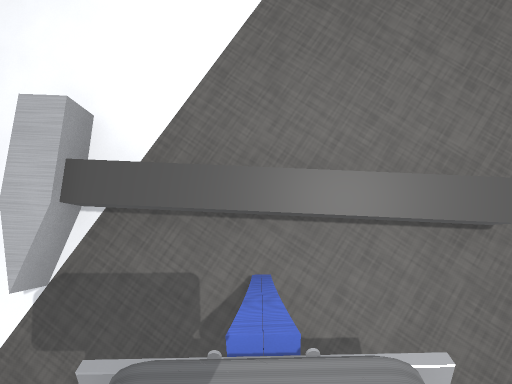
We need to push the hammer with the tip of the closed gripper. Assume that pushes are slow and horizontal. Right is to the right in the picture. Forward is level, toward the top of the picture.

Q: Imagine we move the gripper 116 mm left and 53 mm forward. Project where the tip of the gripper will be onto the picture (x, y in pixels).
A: [64, 184]

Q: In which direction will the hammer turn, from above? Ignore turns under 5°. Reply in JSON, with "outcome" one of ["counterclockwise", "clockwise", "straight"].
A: {"outcome": "straight"}
